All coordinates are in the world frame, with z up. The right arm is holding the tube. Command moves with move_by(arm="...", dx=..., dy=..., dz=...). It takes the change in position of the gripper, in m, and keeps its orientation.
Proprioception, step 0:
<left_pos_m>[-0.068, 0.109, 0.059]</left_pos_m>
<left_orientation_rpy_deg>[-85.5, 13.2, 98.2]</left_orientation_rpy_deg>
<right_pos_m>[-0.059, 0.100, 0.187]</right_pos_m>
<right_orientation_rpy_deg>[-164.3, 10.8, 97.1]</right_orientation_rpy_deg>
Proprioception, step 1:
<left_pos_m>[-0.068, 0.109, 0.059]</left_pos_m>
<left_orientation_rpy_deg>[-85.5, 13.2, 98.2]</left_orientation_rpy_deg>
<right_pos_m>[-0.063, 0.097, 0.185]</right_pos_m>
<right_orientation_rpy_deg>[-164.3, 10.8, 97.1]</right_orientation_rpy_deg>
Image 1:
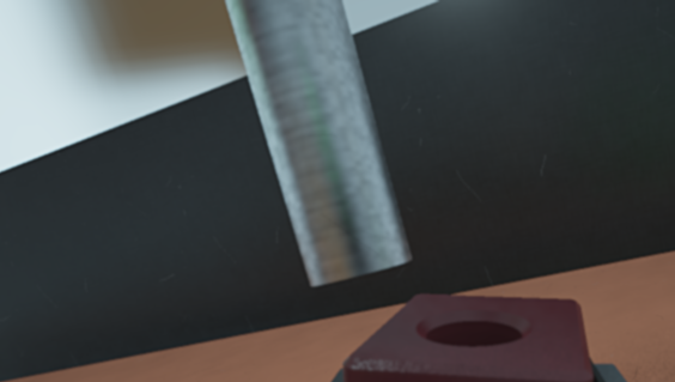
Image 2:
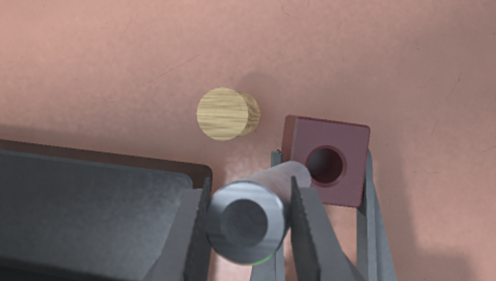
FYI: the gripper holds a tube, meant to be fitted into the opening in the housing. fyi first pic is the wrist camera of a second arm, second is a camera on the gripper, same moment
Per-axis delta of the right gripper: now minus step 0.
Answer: [-0.004, -0.003, -0.002]
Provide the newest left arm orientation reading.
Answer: [-85.5, 13.2, 98.2]
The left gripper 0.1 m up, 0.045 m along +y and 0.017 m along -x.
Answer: move_by(arm="left", dx=-0.017, dy=0.045, dz=0.100)
